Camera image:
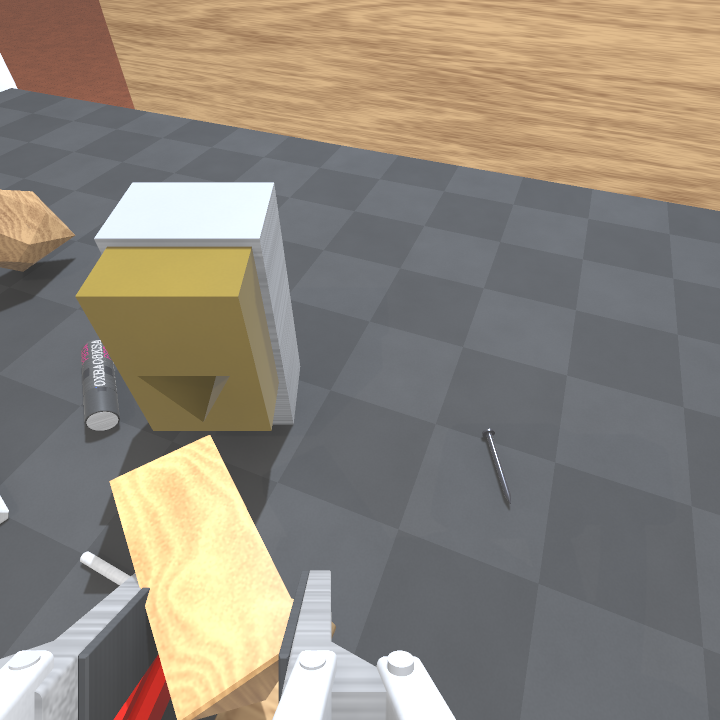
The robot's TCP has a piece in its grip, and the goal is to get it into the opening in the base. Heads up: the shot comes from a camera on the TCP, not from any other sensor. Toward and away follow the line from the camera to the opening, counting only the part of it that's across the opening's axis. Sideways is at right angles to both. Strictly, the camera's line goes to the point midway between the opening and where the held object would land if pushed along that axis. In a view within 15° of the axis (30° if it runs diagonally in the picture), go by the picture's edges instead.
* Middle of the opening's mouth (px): (190, 392)
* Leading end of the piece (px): (169, 470)
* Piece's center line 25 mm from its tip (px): (196, 537)
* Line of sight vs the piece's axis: 52°
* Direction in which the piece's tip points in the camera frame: [-0.54, -0.60, 0.60]

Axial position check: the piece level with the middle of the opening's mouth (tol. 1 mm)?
No
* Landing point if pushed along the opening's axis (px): (193, 392)

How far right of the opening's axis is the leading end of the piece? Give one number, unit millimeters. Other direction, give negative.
+0.9

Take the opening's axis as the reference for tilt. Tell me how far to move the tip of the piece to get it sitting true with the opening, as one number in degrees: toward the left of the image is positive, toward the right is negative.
-28°

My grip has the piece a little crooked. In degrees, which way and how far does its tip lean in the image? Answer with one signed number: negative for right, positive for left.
28°

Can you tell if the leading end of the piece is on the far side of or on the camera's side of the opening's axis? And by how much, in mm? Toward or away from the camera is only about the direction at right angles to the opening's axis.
0.8 mm to the camera's side

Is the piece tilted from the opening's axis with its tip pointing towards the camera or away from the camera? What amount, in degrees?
17° away
